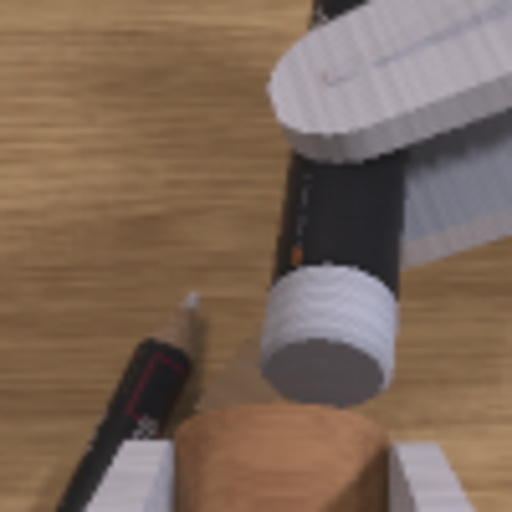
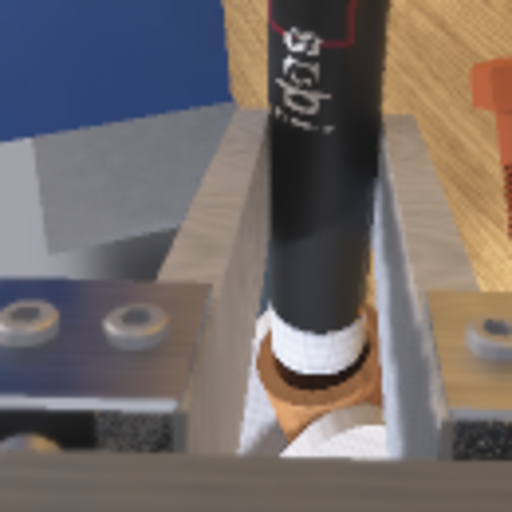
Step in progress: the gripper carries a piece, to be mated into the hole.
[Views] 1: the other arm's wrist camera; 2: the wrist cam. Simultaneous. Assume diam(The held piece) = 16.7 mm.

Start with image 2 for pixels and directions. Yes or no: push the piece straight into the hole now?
No. Tilt the piece's tail end 15 degrees to the left and 5 degrees away from the viewer, pivoting on its leading end. Move the piece 5 mm away from the viewer. Then slide it straight in.
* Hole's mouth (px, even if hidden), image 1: (281, 438)
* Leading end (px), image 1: (324, 375)
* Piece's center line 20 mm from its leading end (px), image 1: (338, 253)
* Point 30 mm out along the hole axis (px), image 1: (283, 218)
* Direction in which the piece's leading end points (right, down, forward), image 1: [-0.10, 0.85, -0.53]
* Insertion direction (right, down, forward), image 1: [0.00, 0.96, -0.29]
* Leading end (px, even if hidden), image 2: (317, 340)
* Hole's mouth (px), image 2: (322, 348)
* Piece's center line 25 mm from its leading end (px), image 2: (321, 240)
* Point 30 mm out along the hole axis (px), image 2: (278, 235)
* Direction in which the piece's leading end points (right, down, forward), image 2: [-0.05, 0.80, 0.59]
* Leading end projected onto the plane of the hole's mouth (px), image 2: (328, 369)
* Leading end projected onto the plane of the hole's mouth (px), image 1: (324, 437)
